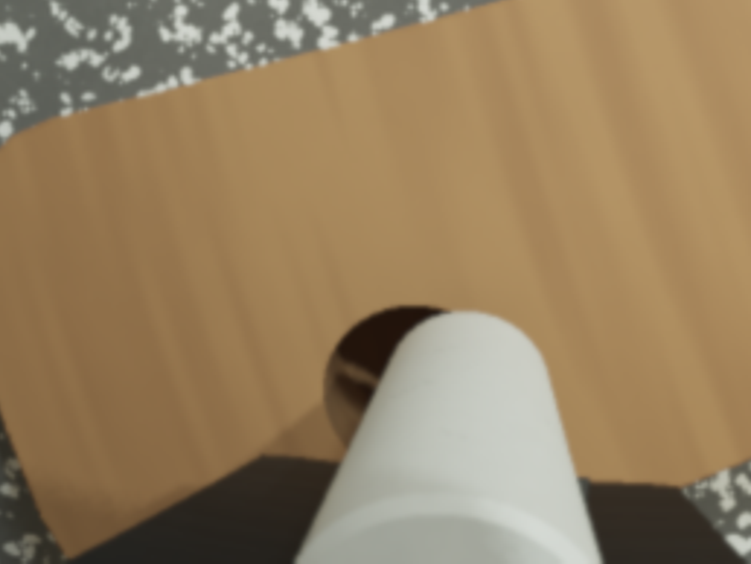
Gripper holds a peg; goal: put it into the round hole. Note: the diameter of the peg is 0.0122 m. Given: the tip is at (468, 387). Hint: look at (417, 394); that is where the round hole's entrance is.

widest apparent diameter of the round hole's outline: 190 px
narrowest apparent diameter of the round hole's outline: 174 px
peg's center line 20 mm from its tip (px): (461, 464)
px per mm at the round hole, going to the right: 12.7
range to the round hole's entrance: 8.4 cm
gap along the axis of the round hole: 3.4 mm
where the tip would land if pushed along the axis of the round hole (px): (465, 377)

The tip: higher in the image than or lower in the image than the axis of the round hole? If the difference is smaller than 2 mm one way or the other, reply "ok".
ok

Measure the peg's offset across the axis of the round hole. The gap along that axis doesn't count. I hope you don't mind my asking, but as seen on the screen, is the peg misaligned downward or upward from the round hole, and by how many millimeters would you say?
Upward, 1.6 mm

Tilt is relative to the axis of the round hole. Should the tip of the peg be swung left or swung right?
It should be swung left.

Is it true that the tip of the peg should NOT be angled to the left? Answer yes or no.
no

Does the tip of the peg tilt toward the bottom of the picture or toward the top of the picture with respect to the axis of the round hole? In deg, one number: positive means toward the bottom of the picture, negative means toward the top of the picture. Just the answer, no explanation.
1

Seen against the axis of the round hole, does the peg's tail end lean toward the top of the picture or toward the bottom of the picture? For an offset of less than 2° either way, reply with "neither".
neither
